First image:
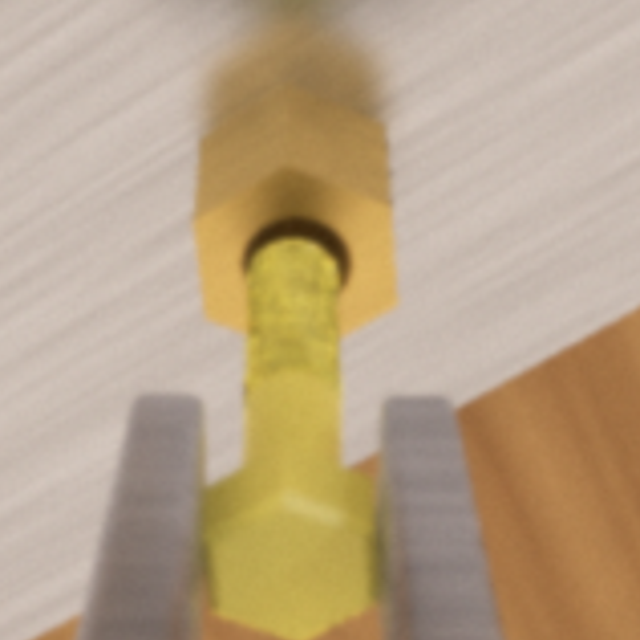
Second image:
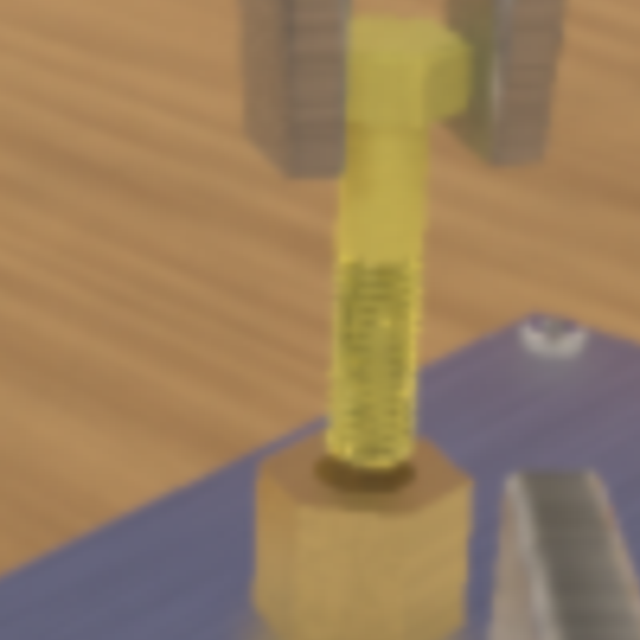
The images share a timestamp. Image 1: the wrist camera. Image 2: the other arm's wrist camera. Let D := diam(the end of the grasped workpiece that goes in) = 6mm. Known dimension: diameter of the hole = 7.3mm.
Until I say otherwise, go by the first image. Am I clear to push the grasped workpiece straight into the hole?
Yes. It's lined up and straight, so guide it straight in.
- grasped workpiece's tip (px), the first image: (293, 277)
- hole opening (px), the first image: (296, 264)
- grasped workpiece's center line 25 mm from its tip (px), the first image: (291, 520)
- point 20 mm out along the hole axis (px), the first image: (296, 448)
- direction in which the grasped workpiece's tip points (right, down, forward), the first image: [0.01, -0.55, 0.83]
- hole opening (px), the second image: (364, 471)
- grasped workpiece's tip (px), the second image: (369, 449)
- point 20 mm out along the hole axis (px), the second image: (377, 200)
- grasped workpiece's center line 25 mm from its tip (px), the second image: (386, 104)
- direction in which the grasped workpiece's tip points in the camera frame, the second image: [-0.01, 0.92, 0.40]
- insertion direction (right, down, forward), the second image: [-0.01, 0.92, 0.39]
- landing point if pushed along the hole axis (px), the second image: (368, 472)
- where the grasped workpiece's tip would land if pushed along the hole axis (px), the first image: (293, 262)
